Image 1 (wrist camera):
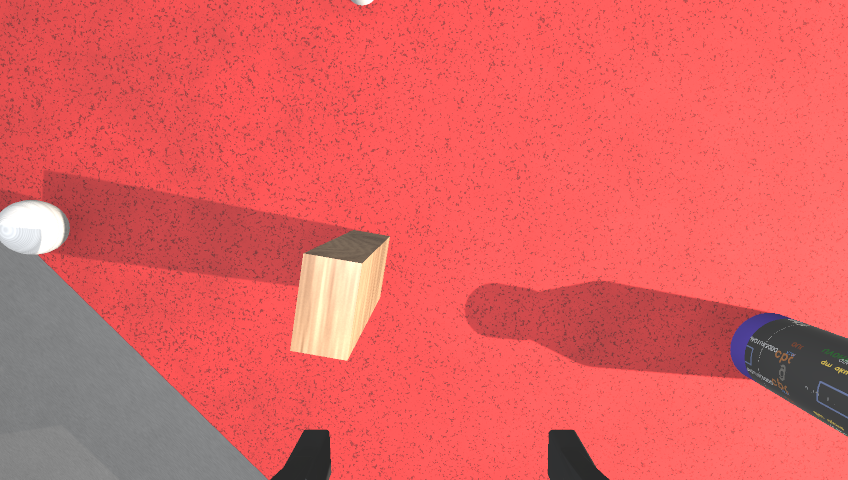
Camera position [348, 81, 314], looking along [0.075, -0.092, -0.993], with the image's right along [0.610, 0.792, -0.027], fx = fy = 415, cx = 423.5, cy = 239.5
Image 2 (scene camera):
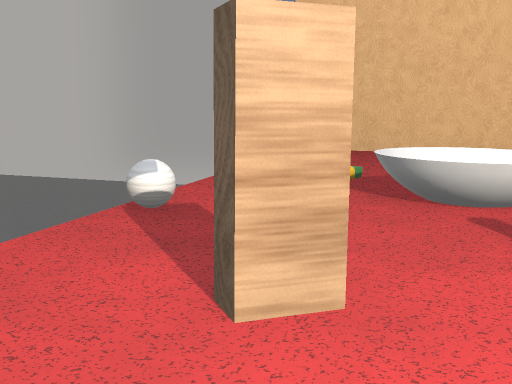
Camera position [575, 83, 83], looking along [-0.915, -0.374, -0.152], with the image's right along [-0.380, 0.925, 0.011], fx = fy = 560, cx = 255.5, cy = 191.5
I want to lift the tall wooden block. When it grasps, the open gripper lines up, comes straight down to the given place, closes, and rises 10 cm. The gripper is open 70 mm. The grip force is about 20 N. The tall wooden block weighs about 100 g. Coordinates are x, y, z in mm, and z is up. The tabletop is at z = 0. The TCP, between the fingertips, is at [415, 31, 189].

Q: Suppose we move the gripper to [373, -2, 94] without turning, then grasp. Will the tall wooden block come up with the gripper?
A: Yes.

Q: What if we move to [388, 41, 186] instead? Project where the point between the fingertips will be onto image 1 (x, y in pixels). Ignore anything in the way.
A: [410, 368]
